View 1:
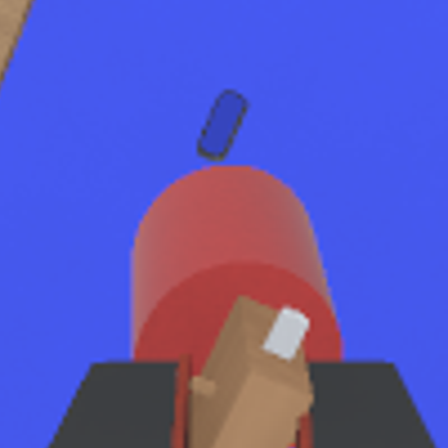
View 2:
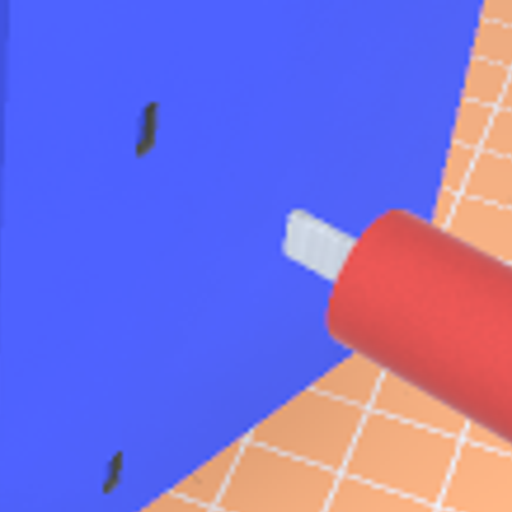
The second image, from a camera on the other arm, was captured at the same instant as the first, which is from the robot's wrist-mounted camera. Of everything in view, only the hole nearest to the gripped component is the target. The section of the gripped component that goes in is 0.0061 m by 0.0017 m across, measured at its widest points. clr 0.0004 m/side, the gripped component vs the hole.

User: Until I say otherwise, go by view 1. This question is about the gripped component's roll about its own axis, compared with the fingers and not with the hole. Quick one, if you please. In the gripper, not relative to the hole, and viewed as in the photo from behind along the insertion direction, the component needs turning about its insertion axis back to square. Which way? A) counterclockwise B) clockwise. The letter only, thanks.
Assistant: A
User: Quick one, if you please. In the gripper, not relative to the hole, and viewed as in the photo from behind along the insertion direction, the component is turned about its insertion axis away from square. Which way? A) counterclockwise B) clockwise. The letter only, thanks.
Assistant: B
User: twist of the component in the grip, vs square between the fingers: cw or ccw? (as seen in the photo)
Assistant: cw
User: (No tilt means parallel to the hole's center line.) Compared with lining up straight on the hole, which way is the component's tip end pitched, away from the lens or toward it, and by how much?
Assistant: Away from the lens, 2°
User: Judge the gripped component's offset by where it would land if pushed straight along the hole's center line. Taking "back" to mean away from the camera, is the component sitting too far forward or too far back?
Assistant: too far back
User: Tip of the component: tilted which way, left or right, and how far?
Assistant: 3° to the left
